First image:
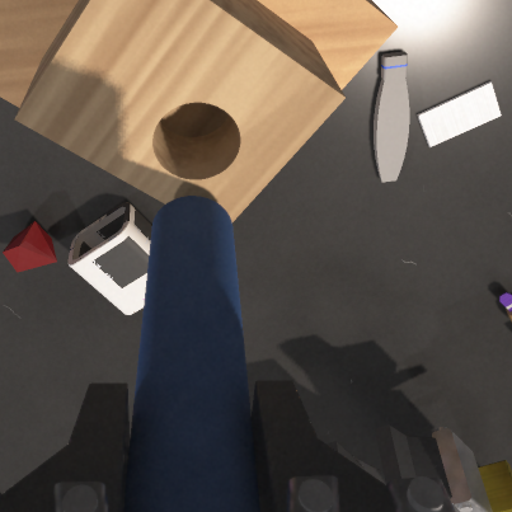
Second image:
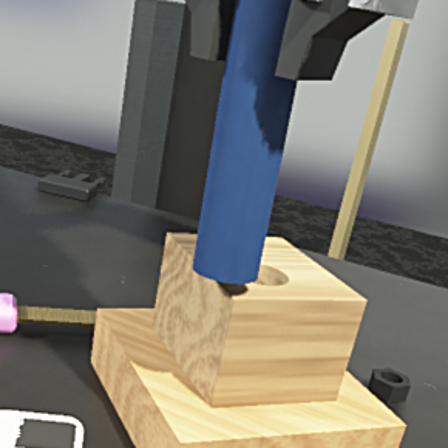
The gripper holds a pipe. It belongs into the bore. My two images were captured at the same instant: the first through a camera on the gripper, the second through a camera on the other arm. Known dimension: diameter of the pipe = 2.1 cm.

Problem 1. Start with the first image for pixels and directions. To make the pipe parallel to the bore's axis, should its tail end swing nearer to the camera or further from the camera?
Further

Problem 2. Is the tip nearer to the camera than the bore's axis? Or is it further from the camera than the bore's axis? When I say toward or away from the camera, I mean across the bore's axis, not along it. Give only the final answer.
Further

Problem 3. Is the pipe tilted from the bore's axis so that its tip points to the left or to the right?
Right

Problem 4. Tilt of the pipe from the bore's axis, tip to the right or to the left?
Right
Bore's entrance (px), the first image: [196, 142]
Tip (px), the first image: [192, 230]
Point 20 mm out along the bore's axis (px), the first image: [200, 186]
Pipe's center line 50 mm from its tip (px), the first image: [191, 382]
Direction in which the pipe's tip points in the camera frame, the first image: [0.00, -0.49, 0.87]
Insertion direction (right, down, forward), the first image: [-0.05, -0.52, 0.85]
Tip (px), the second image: [224, 272]
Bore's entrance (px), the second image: [258, 273]
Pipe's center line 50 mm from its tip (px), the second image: [255, 106]
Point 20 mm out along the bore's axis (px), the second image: [271, 216]
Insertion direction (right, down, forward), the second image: [-0.16, 0.88, 0.45]
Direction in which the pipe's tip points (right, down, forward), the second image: [-0.15, 0.90, 0.40]
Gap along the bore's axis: 5 mm
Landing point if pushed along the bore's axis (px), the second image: [221, 287]
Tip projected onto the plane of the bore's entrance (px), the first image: [191, 219]
